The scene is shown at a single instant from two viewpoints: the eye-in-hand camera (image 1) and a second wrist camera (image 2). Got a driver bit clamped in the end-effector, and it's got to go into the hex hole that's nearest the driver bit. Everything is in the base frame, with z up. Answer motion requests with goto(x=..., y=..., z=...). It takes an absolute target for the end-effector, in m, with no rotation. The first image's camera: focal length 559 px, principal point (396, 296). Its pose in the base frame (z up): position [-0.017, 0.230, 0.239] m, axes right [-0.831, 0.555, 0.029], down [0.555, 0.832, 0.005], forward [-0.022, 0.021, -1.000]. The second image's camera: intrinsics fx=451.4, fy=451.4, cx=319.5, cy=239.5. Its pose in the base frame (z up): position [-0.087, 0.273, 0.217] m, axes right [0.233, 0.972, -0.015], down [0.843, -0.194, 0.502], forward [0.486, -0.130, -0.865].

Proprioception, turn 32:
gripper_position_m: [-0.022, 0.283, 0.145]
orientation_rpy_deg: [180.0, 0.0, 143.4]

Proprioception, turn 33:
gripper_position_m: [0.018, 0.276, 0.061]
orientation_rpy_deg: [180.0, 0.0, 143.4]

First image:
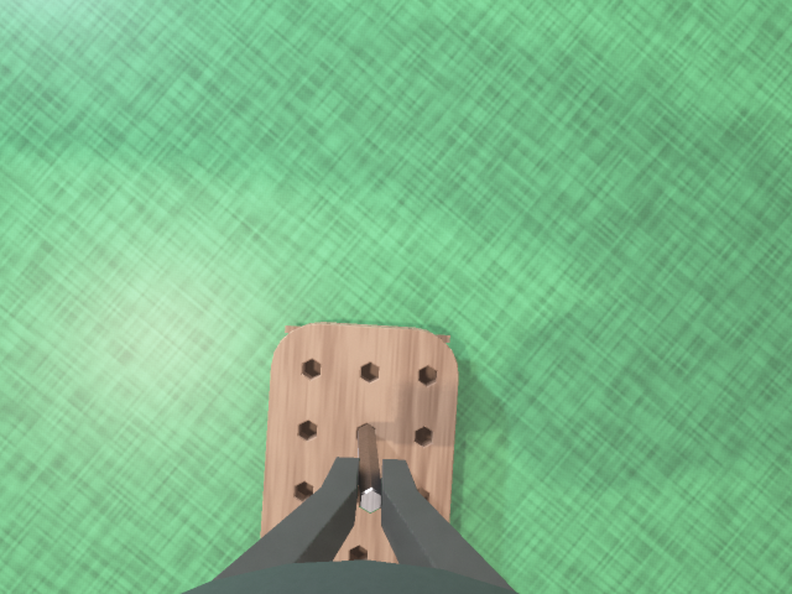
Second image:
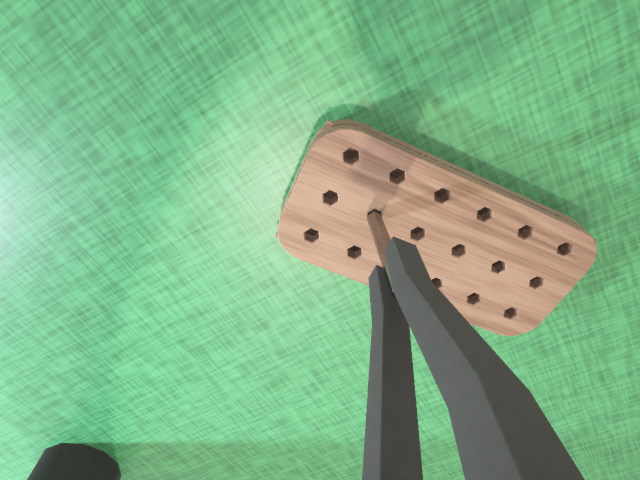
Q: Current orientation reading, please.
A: [180.0, 0.0, 143.4]

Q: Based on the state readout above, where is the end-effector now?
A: [0.018, 0.276, 0.061]

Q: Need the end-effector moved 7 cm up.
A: goto(x=0.018, y=0.276, z=0.131)
